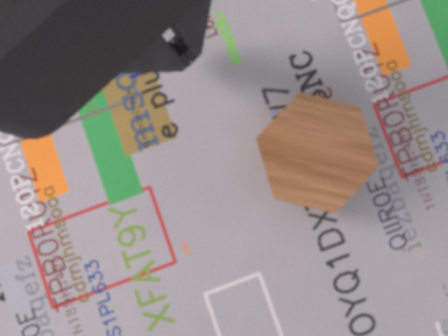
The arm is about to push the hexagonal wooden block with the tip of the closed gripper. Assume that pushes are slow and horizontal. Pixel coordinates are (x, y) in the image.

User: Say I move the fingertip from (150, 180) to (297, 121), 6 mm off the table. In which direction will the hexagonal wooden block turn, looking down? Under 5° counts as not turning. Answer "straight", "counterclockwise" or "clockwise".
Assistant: clockwise
